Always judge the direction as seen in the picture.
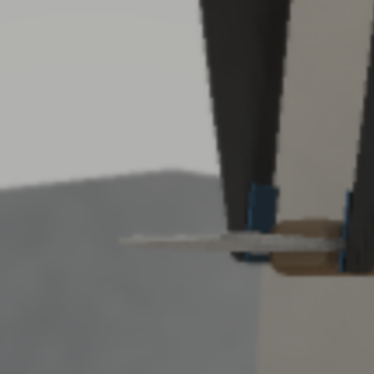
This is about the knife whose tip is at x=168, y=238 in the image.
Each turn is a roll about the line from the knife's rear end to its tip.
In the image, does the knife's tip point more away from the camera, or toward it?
Toward
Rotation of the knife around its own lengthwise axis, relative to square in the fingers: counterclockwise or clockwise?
Counterclockwise
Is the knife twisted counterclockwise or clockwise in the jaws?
Counterclockwise
